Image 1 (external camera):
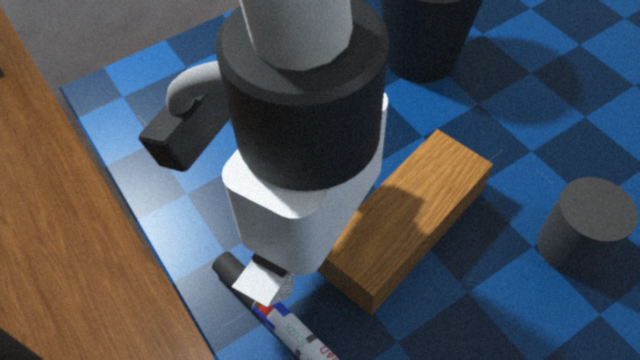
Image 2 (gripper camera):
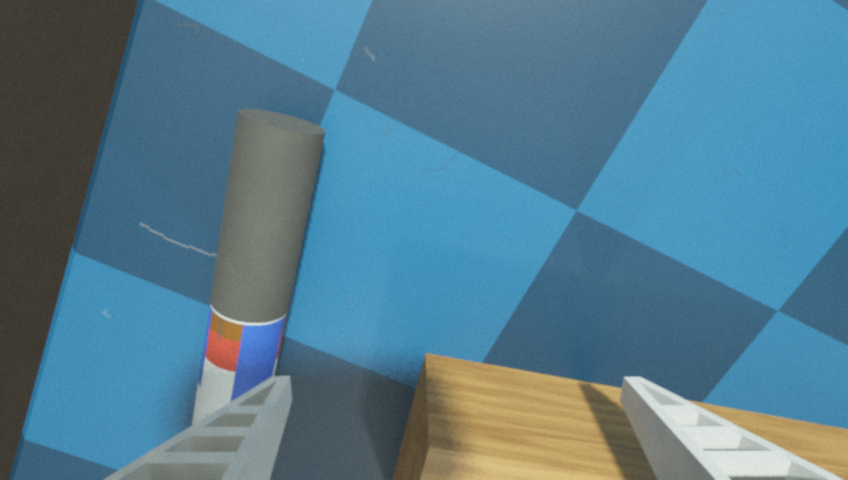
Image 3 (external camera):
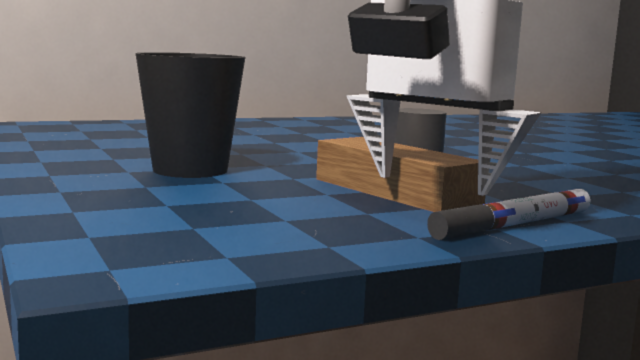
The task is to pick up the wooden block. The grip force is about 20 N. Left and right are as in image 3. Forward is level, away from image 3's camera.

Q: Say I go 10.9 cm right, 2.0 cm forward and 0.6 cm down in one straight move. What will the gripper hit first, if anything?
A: The wooden block
